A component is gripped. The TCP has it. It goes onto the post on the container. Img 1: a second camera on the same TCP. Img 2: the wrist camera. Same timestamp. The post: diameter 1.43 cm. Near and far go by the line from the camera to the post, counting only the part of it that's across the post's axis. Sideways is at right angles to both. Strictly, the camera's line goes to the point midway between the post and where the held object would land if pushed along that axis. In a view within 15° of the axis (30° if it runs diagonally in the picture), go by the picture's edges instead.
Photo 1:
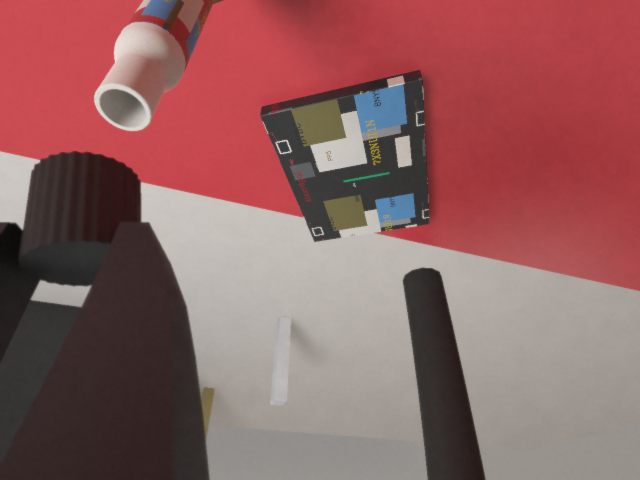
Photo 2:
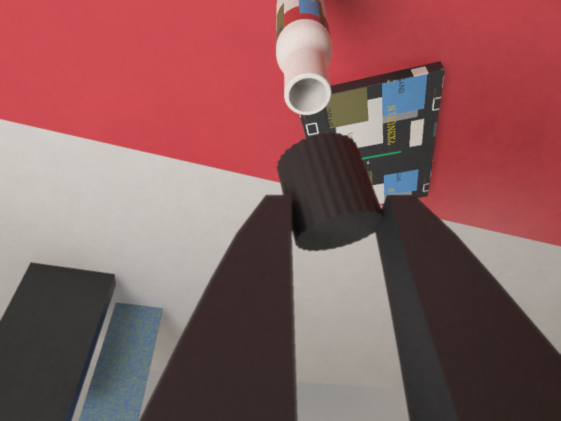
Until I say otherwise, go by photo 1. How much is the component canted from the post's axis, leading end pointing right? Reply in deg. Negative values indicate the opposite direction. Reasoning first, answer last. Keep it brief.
Leading end at (89, 182)
20 mm back along its center line: (84, 262)
If it were straight, that would be at (51, 254)
The difference has a component of 33.9 px right
At about 5.84 px/mm, that's 33.9 / 5.84 = 5.8 mm
Its back end leans asin(5.8 / 20) = 17° that way, so its leading end points left
Final answer: -17
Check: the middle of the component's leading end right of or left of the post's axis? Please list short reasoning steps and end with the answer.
Leading end at (89, 182), post at (123, 109)
Gap along the axis ≈ 27.9 mm
Pushed straight on, it lands at (127, 111)
Its miss has a component of 4.8 px right
Scale that way ≈ 4.34 px/mm
Offset = 4.8 / 4.34 = 1.1 mm
Final answer: Right
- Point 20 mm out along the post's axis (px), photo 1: (96, 157)
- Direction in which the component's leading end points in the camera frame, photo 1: [-0.21, -0.88, 0.44]
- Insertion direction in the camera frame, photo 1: [0.00, -0.78, 0.62]
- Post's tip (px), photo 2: (307, 95)
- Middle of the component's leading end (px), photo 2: (316, 160)
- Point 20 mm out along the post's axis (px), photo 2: (311, 138)
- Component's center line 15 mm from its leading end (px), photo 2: (333, 211)
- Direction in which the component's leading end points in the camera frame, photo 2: [-0.21, -0.88, 0.44]
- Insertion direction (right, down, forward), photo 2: [0.00, -0.78, 0.62]
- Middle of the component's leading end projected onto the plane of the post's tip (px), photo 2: (310, 97)
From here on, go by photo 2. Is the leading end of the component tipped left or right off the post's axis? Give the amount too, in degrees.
10° left
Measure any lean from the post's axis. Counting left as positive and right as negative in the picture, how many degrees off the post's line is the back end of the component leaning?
-10°
